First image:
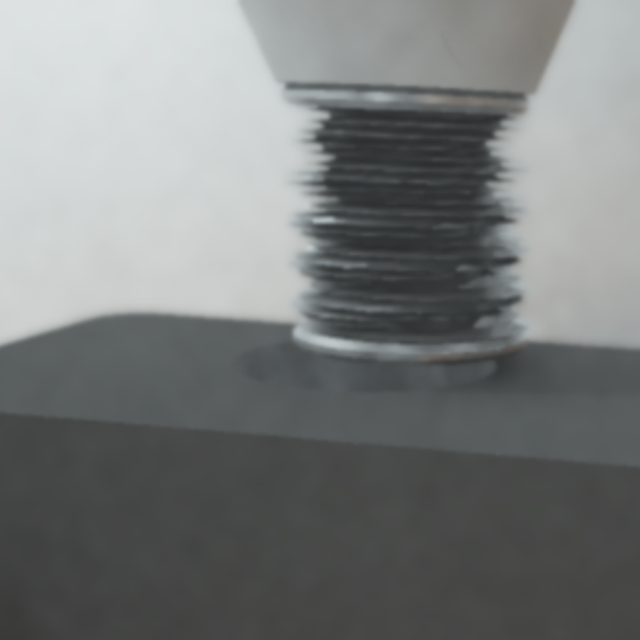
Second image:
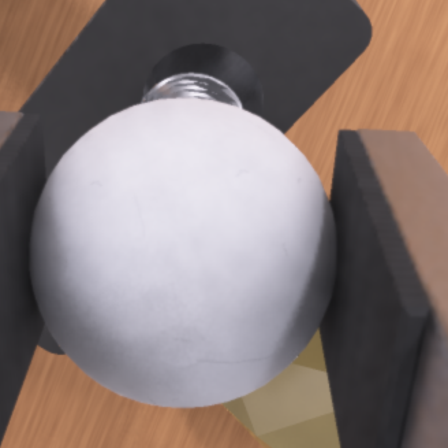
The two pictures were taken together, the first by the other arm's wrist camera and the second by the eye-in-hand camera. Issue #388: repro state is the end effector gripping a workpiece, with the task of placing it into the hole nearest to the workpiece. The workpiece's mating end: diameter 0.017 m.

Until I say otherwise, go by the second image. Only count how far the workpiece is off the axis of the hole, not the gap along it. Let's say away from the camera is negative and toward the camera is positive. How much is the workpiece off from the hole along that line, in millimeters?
-3.0 mm
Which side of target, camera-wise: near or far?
Far.
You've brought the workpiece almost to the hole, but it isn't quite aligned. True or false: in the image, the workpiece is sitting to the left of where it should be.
True
